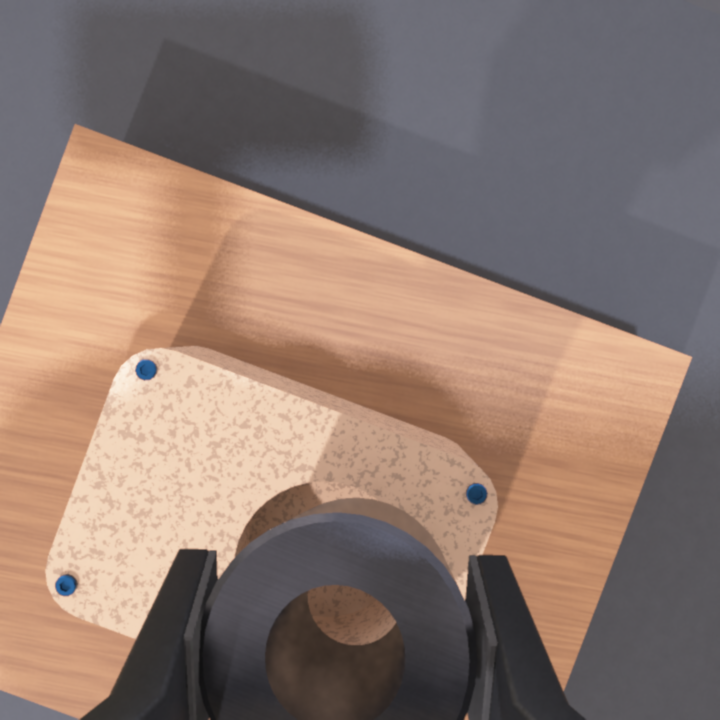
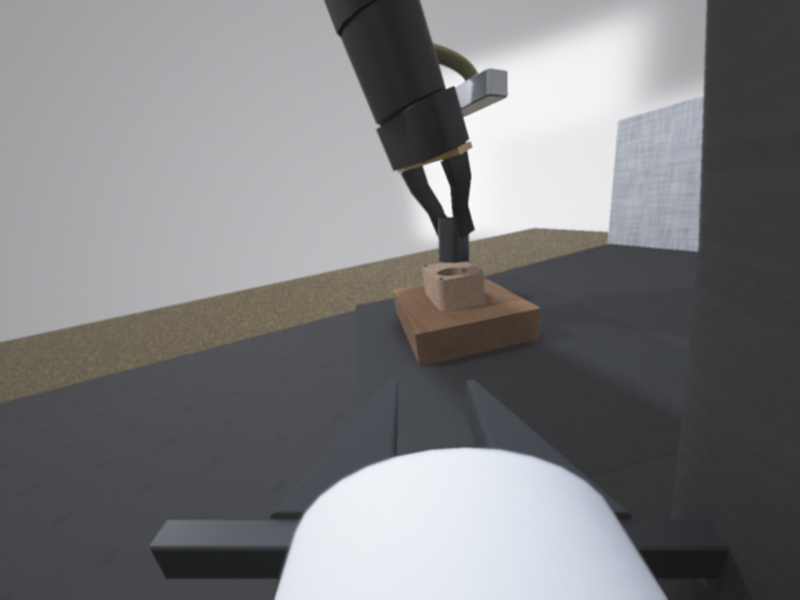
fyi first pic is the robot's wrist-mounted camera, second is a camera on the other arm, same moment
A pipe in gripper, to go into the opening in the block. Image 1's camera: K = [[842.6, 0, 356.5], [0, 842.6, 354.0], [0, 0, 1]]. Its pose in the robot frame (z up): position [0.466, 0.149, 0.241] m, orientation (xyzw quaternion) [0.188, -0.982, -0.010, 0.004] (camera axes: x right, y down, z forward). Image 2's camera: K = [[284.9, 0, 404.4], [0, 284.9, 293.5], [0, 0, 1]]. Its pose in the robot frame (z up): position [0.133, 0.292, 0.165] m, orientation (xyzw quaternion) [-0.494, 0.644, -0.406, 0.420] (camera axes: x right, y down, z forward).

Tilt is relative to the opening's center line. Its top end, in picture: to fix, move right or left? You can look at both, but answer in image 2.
left

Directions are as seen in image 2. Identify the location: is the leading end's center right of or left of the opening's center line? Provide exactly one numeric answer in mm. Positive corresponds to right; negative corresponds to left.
3

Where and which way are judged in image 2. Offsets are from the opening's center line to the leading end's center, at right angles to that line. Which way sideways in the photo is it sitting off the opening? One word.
right

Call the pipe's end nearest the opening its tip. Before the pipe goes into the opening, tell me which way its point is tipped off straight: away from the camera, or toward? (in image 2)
Toward

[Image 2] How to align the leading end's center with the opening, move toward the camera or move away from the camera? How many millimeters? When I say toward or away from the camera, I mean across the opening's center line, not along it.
away, 6 mm

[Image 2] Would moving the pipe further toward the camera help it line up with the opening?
No

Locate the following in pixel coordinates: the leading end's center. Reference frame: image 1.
(355, 595)

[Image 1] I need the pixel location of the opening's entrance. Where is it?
(323, 570)

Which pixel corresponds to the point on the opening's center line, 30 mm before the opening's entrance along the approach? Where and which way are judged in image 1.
(316, 621)

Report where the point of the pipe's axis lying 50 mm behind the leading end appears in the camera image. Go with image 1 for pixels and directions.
(334, 657)

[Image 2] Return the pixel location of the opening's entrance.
(451, 271)

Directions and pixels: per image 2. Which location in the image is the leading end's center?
(453, 261)

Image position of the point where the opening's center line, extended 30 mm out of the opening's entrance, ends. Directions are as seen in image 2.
(449, 246)

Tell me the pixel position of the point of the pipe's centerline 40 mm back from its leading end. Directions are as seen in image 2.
(453, 226)

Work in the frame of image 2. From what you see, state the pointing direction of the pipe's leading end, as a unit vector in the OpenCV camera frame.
[0.04, 0.98, 0.20]

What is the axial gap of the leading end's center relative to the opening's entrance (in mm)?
13 mm

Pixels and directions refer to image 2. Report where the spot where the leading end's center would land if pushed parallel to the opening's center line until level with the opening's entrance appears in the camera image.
(454, 272)

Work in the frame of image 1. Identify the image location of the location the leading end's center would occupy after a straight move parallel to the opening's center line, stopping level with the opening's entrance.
(355, 574)

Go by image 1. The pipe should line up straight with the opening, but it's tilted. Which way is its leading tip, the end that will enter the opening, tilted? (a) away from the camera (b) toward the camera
a
